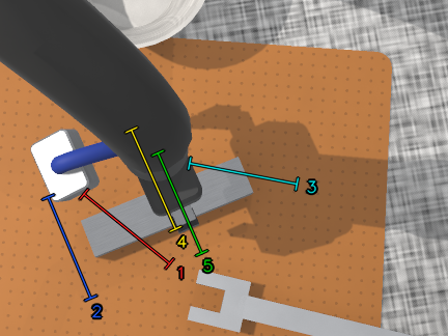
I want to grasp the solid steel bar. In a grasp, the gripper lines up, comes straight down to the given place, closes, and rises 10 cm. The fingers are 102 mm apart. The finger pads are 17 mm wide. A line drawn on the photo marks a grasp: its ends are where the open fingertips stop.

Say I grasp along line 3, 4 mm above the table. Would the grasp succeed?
No
